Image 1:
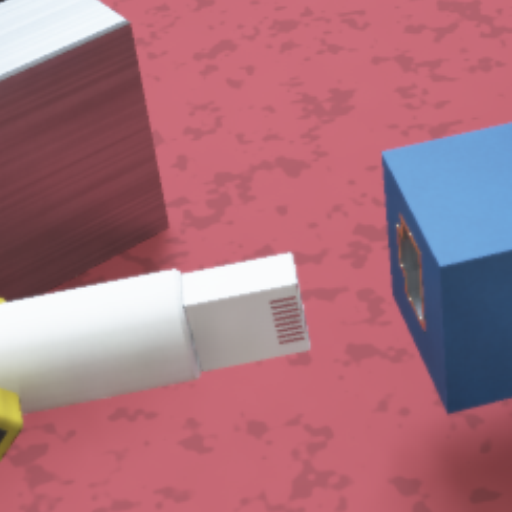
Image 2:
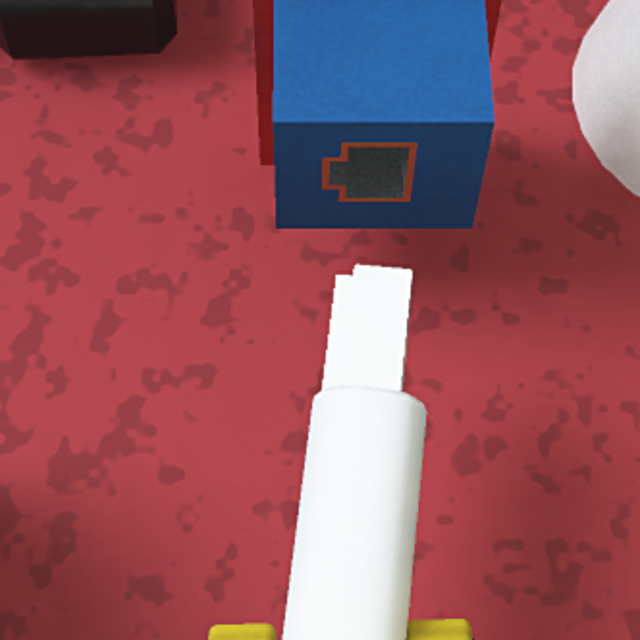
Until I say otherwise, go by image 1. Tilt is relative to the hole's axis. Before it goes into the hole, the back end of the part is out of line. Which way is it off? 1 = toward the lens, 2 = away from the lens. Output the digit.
2
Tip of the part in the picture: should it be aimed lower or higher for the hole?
higher
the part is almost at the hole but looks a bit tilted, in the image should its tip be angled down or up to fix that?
its tip should be angled up.
